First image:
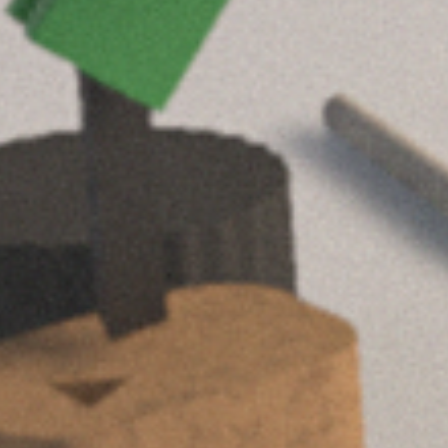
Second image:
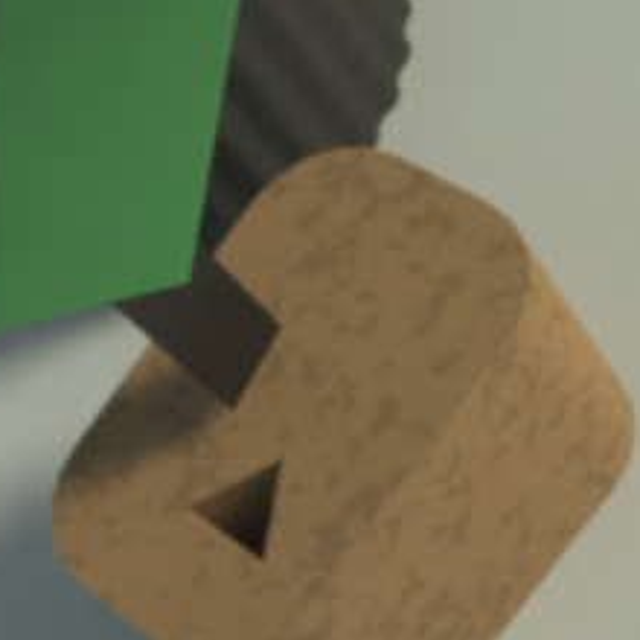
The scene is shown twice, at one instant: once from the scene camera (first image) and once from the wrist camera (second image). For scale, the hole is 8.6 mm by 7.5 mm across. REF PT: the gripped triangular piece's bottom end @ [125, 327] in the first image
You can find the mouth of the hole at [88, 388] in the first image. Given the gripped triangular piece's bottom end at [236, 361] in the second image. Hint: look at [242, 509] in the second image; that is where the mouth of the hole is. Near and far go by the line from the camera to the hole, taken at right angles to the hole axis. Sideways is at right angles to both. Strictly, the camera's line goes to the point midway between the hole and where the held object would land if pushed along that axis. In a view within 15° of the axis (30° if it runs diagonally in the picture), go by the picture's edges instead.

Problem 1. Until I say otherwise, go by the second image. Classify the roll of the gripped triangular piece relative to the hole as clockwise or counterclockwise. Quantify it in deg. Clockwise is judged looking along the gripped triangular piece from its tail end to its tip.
22° clockwise

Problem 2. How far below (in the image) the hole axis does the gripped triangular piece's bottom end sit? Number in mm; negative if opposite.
-8.5

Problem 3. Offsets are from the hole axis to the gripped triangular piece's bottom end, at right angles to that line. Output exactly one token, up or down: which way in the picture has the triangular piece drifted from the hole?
up

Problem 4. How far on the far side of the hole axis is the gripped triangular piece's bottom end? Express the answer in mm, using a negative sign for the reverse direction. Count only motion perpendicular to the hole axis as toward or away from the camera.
8.6

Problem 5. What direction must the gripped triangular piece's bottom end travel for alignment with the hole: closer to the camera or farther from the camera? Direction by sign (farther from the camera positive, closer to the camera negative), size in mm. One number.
-8.6
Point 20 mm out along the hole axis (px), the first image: [72, 193]
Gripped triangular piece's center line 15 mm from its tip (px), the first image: [113, 187]
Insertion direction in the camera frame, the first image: [0.09, 0.97, 0.22]
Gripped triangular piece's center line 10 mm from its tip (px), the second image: [181, 310]
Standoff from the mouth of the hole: 1.7 mm
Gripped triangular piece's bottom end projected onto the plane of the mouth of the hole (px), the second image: [245, 369]
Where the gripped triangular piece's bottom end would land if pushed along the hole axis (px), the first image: [126, 343]
